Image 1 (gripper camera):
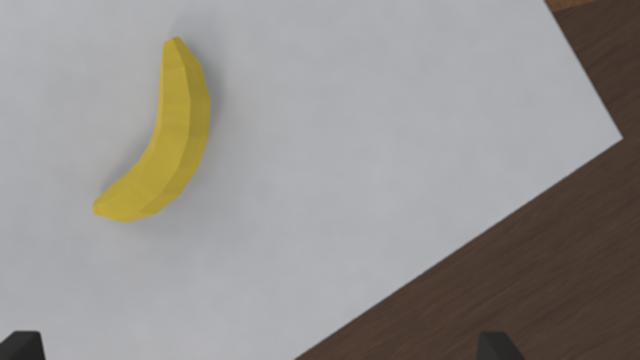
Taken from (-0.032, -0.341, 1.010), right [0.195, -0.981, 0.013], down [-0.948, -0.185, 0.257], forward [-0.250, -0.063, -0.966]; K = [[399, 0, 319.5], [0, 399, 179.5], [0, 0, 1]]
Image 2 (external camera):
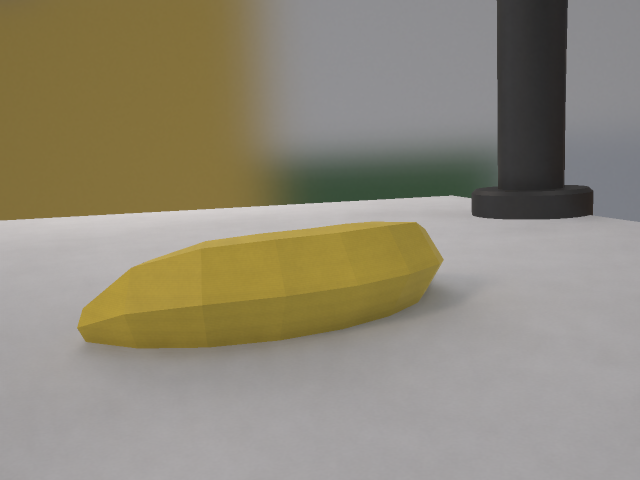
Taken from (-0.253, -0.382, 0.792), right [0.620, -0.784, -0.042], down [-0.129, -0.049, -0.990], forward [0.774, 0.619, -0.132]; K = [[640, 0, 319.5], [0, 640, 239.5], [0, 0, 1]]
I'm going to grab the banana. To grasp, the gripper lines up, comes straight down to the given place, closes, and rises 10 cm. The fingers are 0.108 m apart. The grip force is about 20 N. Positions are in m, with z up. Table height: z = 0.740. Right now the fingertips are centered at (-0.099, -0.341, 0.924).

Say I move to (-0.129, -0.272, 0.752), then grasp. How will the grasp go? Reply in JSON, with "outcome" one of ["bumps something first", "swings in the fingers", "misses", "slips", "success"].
{"outcome": "bumps something first"}

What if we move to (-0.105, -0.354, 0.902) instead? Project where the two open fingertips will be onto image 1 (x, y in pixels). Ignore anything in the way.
(135, 322) and (484, 323)
